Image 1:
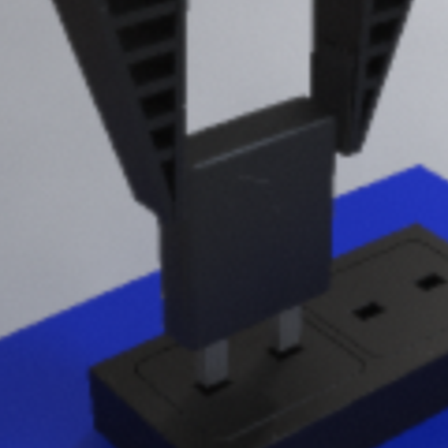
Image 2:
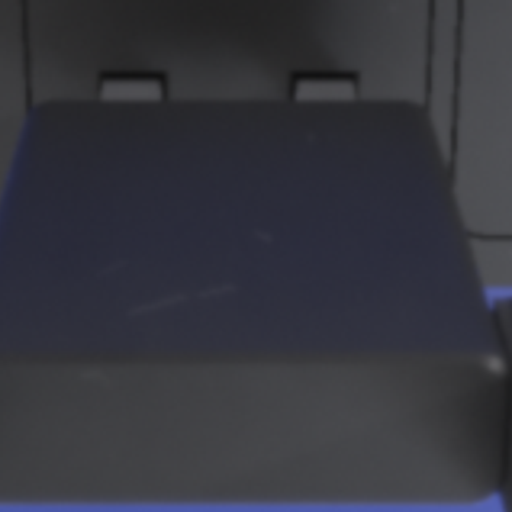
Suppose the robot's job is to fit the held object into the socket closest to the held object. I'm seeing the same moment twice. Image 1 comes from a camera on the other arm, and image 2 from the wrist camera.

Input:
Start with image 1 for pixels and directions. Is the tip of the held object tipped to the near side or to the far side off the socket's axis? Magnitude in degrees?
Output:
0.0°
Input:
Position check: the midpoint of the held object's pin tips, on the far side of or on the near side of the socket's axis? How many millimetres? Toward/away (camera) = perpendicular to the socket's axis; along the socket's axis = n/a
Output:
0 mm
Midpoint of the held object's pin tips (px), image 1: (248, 361)
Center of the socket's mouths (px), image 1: (249, 366)
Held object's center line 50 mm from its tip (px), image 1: (248, 182)
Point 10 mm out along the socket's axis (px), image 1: (249, 333)
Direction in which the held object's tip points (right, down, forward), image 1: [-0.06, 0.73, 0.68]
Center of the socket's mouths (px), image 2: (228, 94)
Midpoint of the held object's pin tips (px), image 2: (228, 96)
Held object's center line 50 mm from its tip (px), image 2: (228, 336)
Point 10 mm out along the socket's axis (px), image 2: (228, 130)
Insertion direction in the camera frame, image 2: [0.00, -0.30, 0.95]
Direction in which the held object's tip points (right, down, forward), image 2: [0.00, -0.30, 0.95]
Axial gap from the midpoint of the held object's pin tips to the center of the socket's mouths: 1 mm
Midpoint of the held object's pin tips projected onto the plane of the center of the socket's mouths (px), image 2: (228, 92)
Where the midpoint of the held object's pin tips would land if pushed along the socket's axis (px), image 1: (248, 365)
